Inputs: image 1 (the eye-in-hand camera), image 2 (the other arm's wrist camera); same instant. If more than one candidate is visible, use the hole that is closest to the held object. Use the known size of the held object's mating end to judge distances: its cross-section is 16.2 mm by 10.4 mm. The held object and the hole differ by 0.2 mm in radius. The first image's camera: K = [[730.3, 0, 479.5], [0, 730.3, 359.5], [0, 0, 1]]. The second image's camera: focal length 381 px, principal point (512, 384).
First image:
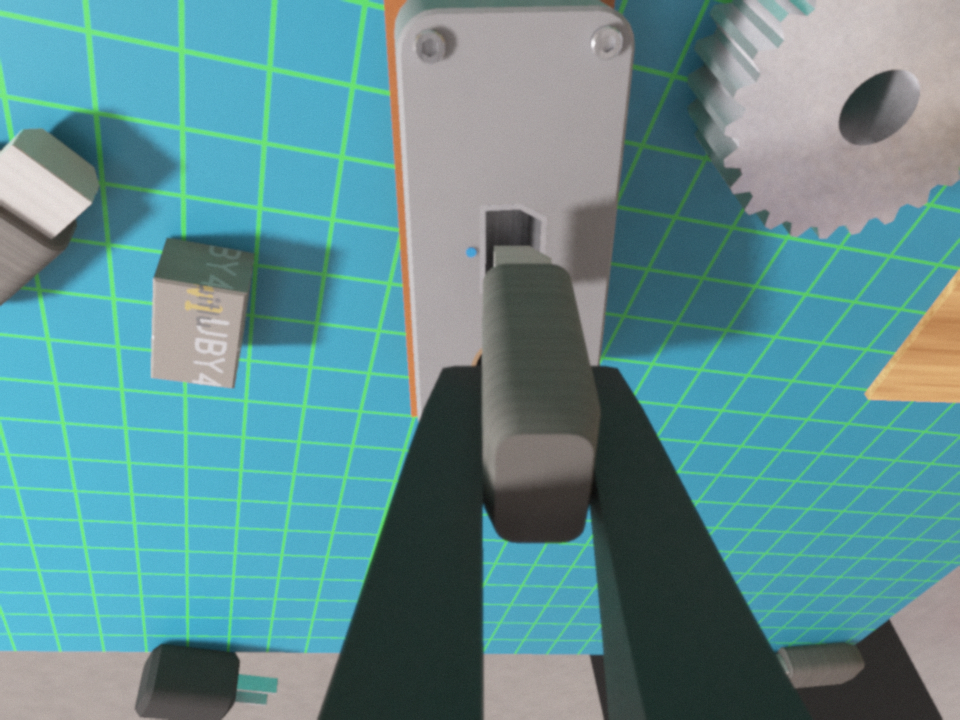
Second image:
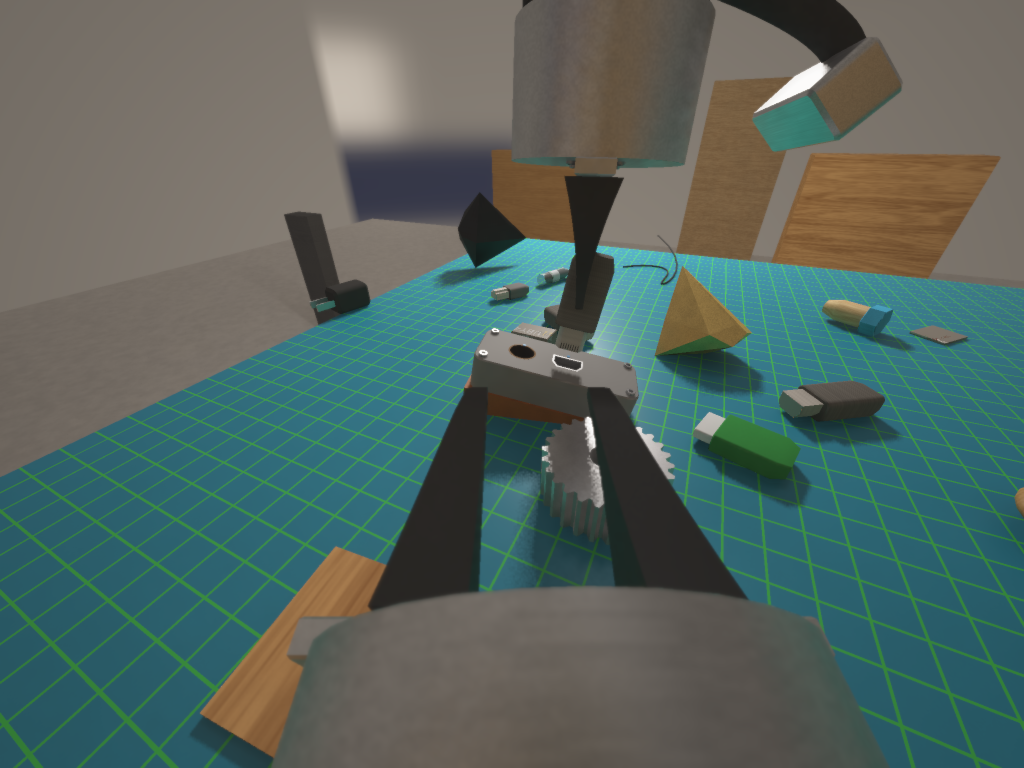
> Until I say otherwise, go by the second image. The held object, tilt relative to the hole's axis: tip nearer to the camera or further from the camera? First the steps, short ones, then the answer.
If it were straight, the held object would be seen about 62° from end-on
It's seen about 69° from end-on
Its rear end leans 69 - 62 = 7° further from the camera, so its tip points nearer to the camera
Final answer: Nearer

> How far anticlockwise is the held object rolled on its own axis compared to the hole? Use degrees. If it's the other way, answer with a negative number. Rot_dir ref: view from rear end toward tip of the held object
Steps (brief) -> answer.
Across its tip, its midline runs from (555, 343) to (582, 350)
Matched to the hole, that would run from (555, 343) to (582, 350)
So it's rolled about 0°
Final answer: 0
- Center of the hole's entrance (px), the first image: (512, 249)
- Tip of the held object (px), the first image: (521, 285)
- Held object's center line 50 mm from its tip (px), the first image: (539, 469)
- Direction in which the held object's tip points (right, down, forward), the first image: [0.00, -0.56, 0.83]
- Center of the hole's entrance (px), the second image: (567, 363)
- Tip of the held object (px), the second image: (568, 347)
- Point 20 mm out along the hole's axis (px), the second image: (576, 334)
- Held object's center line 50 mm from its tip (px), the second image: (593, 261)
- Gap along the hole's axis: 10.8 mm
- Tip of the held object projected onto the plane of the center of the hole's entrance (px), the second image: (564, 362)
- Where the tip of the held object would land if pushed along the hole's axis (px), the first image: (512, 259)
